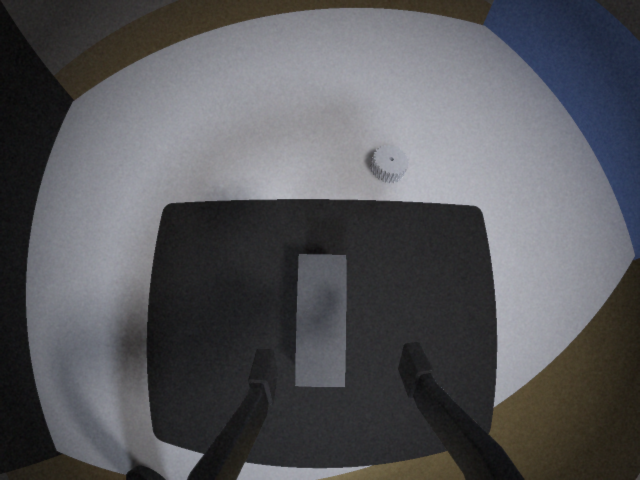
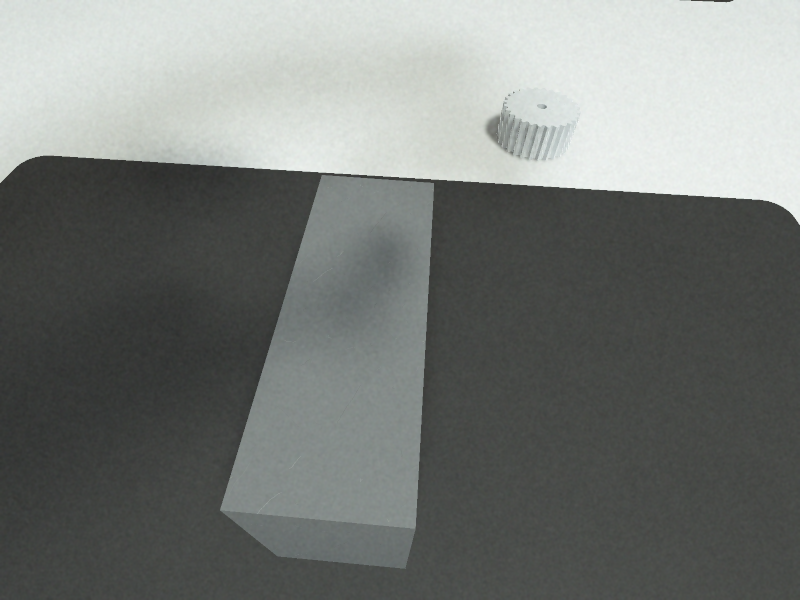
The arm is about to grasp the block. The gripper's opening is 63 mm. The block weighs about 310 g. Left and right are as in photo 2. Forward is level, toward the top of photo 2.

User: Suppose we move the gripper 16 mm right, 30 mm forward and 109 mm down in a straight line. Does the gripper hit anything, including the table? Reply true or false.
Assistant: true
